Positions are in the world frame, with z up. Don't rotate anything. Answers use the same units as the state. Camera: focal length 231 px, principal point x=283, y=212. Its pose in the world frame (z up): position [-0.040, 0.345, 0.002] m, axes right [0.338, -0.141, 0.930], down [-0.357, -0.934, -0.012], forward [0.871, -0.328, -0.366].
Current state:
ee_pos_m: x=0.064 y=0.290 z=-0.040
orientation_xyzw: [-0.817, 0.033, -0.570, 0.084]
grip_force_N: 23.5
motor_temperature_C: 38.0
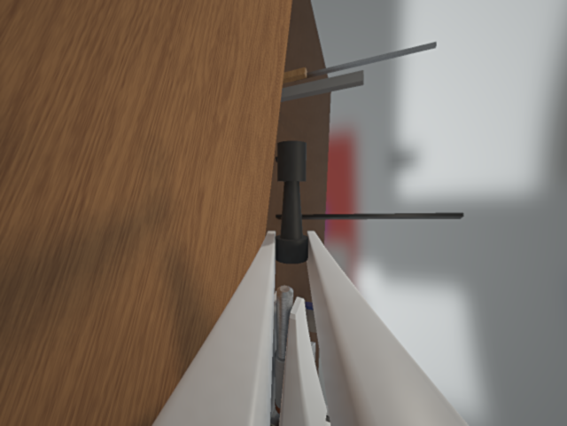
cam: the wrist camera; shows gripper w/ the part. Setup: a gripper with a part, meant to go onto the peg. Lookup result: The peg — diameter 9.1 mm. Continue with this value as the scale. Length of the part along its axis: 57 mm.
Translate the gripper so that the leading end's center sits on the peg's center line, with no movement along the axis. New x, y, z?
x=0.062 y=0.290 z=-0.043

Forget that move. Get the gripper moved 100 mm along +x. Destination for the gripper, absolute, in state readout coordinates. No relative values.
x=0.164 y=0.290 z=-0.040

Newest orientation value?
[-0.817, 0.033, -0.570, 0.084]
